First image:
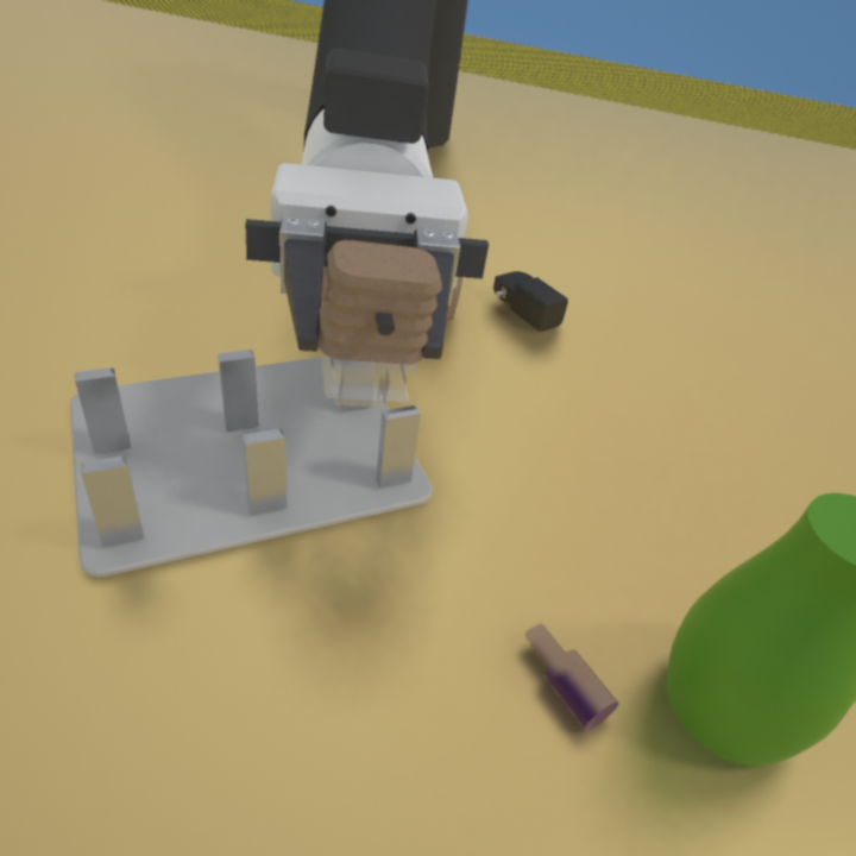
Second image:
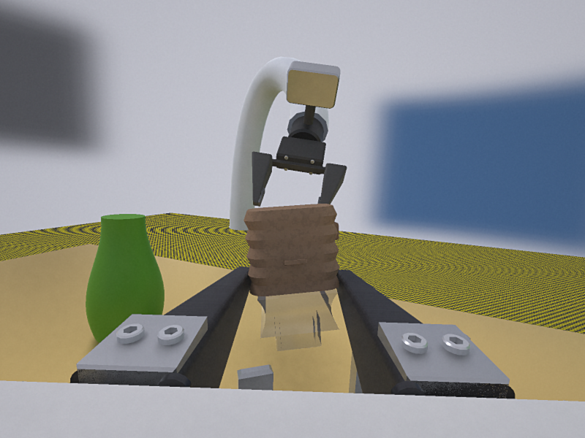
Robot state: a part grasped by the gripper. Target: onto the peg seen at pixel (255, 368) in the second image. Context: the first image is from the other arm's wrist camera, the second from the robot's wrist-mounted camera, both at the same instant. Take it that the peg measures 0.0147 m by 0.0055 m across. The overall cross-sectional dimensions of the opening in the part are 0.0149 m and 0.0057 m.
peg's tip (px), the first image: (401, 409)
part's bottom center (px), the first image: (358, 398)
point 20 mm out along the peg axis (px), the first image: (406, 369)
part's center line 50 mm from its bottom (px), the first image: (381, 286)
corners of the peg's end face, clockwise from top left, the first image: (386, 409), (414, 405), (416, 409), (388, 414)
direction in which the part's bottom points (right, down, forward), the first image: [-0.22, 0.72, 0.66]
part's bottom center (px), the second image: (298, 342)
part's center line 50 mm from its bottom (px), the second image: (290, 230)
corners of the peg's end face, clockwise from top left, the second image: (240, 369), (268, 364), (269, 368), (241, 373)
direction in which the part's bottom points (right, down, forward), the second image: [0.06, 0.99, 0.11]
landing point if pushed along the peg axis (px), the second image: (297, 362)
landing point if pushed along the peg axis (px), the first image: (357, 416)

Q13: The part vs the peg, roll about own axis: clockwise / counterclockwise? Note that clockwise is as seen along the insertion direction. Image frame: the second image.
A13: clockwise

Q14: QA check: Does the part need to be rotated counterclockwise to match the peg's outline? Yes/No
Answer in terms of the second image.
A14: Yes

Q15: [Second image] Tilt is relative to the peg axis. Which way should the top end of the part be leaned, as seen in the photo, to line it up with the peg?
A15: Right

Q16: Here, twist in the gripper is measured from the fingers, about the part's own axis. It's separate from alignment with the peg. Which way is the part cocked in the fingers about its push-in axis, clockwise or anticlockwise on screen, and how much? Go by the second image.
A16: anticlockwise, 6.1°

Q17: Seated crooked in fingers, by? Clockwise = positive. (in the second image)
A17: -6.1°

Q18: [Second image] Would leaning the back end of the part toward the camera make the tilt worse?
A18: No

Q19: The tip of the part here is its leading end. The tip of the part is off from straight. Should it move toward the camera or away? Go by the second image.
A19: away

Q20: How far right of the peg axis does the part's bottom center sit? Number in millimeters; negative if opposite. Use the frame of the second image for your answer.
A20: 17.9

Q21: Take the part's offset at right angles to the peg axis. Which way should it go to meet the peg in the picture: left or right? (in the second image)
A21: Left

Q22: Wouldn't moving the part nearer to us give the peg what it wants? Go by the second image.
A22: Yes

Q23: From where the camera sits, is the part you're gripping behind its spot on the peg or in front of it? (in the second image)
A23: Behind
